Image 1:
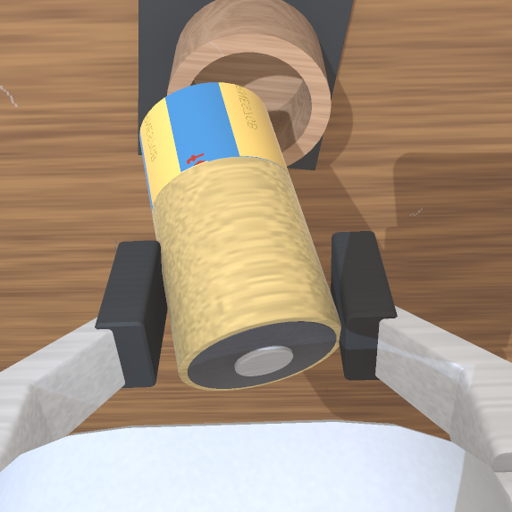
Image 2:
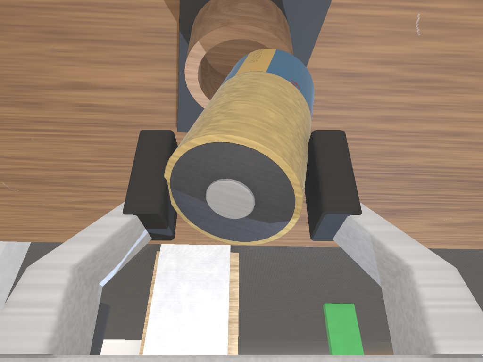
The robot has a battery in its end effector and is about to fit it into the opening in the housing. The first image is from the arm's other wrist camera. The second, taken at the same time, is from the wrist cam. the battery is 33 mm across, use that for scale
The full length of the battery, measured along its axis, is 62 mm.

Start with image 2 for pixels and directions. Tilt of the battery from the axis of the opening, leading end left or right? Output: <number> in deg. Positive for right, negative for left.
+11
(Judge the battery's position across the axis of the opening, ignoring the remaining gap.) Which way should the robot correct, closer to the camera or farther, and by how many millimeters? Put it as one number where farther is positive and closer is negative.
-0.8 mm
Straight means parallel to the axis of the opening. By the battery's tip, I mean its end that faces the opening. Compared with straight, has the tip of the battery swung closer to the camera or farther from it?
farther
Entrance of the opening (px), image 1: (248, 109)
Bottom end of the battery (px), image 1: (204, 129)
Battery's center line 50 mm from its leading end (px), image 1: (250, 307)
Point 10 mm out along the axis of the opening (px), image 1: (248, 130)
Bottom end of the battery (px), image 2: (269, 93)
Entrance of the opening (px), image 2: (240, 78)
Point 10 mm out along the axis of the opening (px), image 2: (240, 95)
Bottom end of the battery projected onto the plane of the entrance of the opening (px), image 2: (268, 79)
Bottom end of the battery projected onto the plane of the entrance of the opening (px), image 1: (206, 111)
